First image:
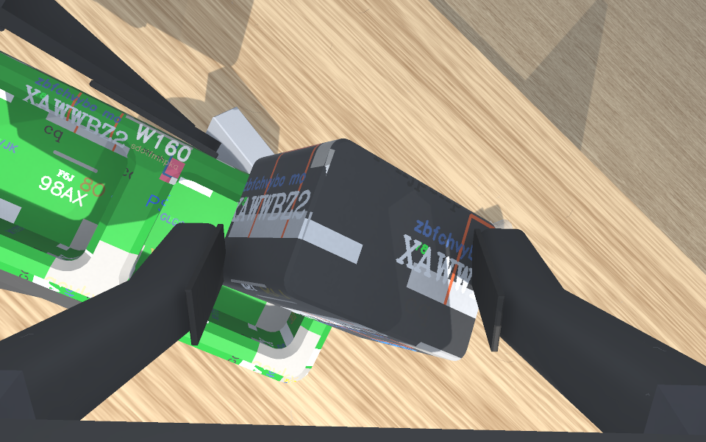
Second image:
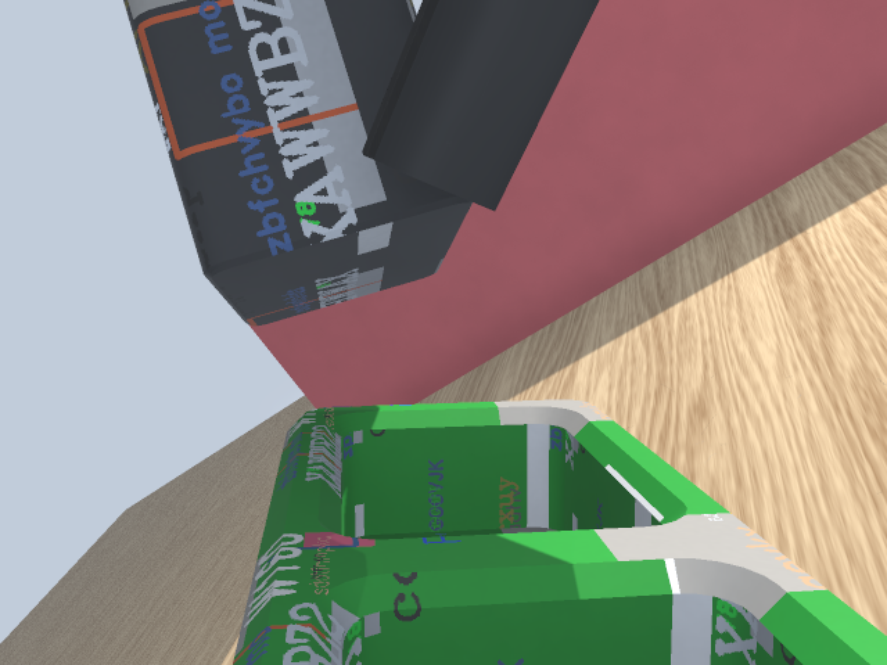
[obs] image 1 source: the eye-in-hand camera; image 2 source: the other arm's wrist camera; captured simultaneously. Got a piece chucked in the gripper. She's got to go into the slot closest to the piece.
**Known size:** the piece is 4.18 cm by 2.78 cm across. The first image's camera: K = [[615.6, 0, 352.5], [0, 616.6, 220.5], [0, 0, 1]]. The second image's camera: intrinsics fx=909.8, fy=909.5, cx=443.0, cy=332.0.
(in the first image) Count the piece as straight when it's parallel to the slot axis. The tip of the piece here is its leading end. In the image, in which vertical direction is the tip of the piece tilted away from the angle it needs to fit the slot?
Down
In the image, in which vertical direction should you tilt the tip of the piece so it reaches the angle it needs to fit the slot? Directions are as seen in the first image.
Up
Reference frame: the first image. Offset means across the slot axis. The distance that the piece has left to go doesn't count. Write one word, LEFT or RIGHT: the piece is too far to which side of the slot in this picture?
RIGHT
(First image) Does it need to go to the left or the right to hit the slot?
left
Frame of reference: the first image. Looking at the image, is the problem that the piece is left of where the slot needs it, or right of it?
It's right of it.
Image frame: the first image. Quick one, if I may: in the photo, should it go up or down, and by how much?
Down, 6.9 mm
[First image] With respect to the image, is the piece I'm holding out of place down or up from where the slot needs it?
up
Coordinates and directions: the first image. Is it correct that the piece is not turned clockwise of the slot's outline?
Yes
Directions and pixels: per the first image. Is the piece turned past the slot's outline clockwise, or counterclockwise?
counterclockwise
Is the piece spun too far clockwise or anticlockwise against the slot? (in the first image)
anticlockwise
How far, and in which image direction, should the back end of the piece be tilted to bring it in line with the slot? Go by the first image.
20.0° to the left
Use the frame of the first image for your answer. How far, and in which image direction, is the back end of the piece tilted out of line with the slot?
20.0° to the right
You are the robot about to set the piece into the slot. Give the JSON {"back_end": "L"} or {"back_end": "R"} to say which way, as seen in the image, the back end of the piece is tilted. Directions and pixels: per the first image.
{"back_end": "R"}
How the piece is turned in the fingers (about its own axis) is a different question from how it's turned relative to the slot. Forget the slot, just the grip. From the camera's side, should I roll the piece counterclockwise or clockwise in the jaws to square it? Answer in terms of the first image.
counterclockwise
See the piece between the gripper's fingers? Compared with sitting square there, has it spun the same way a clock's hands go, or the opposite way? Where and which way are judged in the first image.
It has spun the same way as a clock's hands, by 20.9°.
